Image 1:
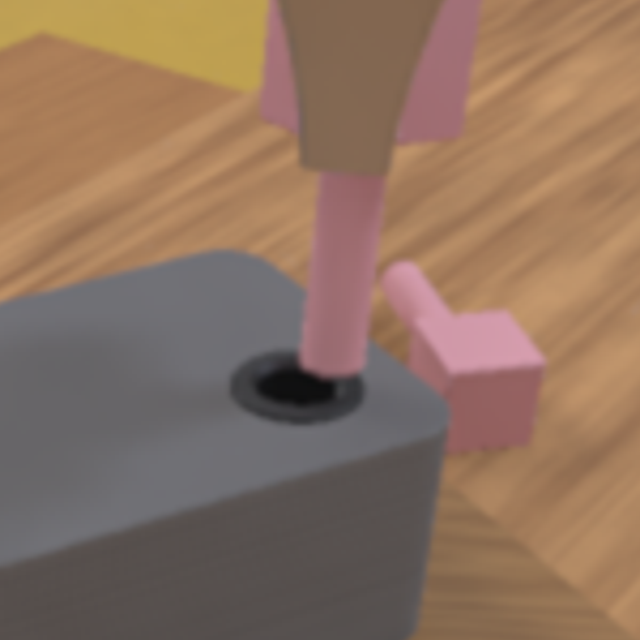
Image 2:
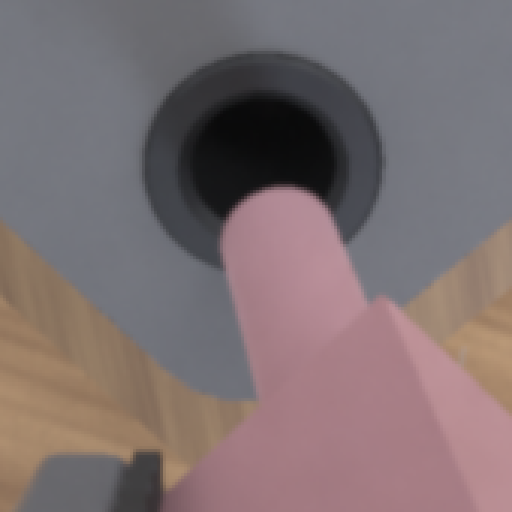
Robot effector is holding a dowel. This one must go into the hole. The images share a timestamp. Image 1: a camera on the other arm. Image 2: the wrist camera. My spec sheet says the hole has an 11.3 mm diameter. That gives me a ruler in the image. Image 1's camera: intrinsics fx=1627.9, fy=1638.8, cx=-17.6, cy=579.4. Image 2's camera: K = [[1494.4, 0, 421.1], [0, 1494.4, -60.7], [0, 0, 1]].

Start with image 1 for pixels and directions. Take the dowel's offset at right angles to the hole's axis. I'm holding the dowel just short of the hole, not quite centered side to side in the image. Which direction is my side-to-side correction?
Leftward.
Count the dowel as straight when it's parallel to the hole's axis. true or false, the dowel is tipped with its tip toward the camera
true
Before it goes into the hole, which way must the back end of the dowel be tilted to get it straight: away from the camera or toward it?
The back end must be tilted 9° toward the camera.
